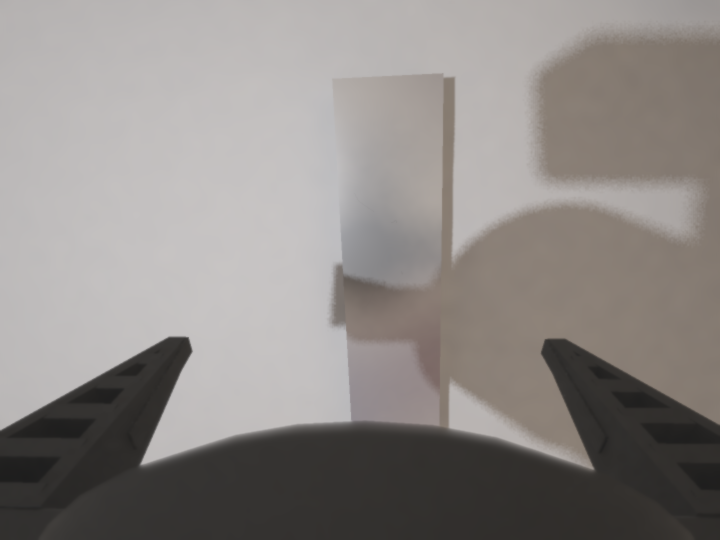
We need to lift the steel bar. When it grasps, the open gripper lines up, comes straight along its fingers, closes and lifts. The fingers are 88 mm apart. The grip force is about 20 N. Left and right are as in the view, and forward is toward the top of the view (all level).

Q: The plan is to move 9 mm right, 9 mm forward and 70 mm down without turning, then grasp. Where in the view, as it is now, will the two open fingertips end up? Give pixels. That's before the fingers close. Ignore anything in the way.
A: [282, 251] and [492, 252]

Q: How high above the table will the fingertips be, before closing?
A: 10 mm

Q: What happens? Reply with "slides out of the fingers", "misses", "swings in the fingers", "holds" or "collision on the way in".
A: holds

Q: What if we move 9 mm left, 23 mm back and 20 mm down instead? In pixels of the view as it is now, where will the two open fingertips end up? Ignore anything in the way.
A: [198, 382] and [476, 384]

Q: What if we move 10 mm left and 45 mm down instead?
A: [217, 289] and [460, 290]
